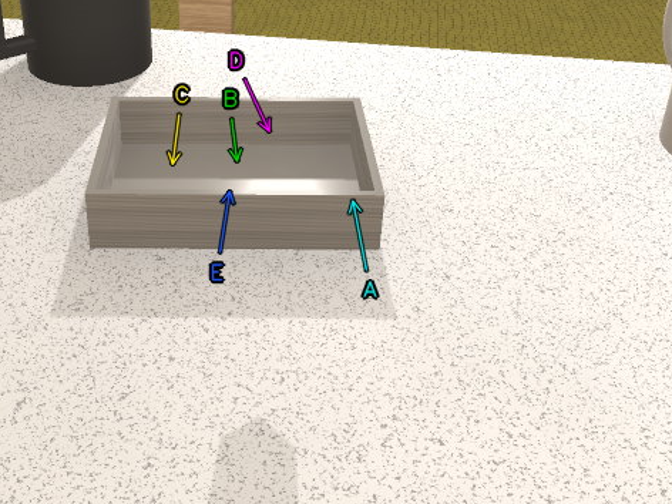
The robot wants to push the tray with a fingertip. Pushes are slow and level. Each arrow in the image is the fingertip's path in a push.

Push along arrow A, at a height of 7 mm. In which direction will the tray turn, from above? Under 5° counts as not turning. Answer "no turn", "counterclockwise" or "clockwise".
counterclockwise
